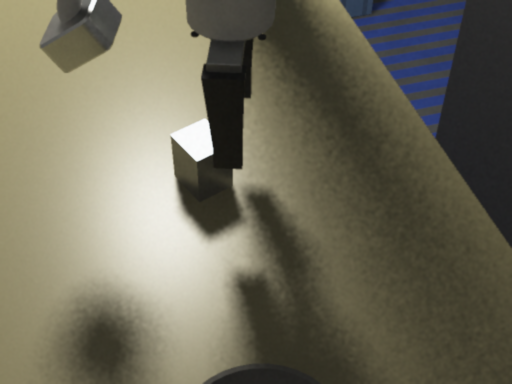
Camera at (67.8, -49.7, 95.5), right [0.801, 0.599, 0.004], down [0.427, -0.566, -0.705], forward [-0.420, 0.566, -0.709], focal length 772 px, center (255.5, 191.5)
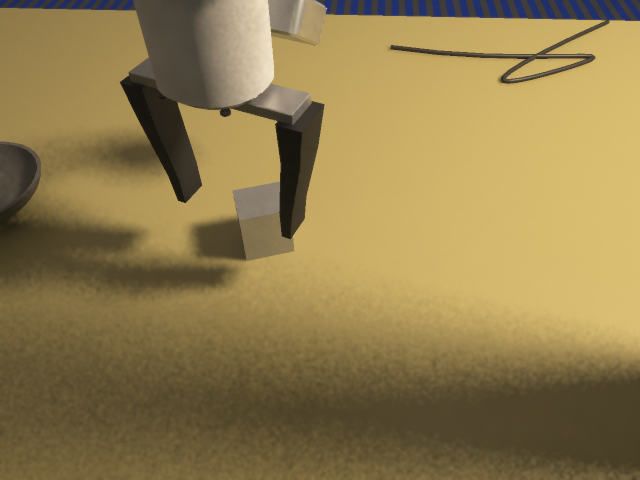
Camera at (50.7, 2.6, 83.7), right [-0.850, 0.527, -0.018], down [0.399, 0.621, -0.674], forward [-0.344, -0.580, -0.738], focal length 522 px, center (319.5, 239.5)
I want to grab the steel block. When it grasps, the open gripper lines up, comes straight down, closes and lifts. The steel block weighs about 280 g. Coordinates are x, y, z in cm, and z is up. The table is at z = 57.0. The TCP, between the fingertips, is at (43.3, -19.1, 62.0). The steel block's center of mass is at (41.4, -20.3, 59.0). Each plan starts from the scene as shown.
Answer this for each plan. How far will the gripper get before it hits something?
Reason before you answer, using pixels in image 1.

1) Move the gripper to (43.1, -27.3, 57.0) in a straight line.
Path of the gripper's tip: (233, 128) to (154, 251)
Height above the table: 5.0 cm to 0.0 cm
After 2.2 cm, a finger hits the steel block at (207, 123).
Answer: About 2.2 cm

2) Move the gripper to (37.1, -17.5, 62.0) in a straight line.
Path of the gripper's tip: (233, 128) to (179, 82)
Height above the table: 5.0 cm to 5.0 cm
Nothing is in the way.
Answer: All the way

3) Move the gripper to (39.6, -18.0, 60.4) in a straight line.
Path of the gripper's tip: (233, 128) to (202, 117)
Height above the table: 5.0 cm to 3.4 cm
After 2.9 cm, a finger hits the steel block at (193, 151).
Answer: About 2.9 cm

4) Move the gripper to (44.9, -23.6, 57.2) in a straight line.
Path of the gripper's tip: (233, 128) to (212, 228)
Height above the table: 5.0 cm to 0.2 cm
After 3.1 cm, a finger hits the steel block at (215, 140).
Answer: About 3.1 cm
